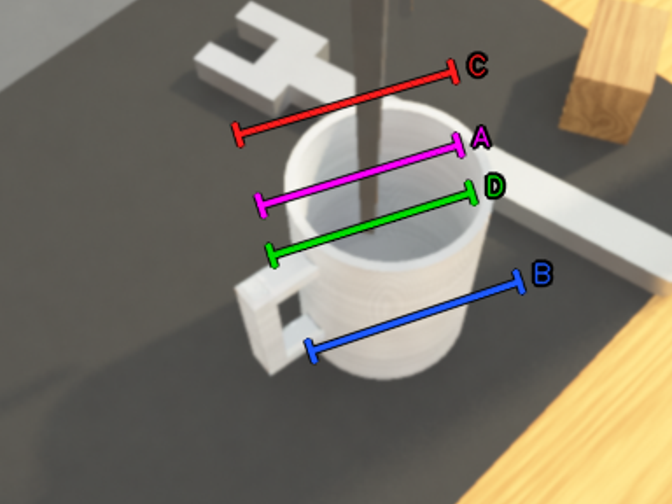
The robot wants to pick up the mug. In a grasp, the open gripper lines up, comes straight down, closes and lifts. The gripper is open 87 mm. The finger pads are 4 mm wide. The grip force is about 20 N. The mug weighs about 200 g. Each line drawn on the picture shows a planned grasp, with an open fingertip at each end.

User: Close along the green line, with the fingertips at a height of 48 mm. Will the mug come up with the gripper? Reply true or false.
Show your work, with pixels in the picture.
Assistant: Open fingertips: [271, 255] and [471, 192]
Way in: clear.
The fingers overlap it by 40 mm from their tips.
Width at the pads: 70 mm
Once gripped, the pads press on it about 5° from head-on.
Weight: about 200 g
Center of mass: [373, 267], 14 mm horizontally from the middle of where it's gripped
The pads can hold that.
Answer: true
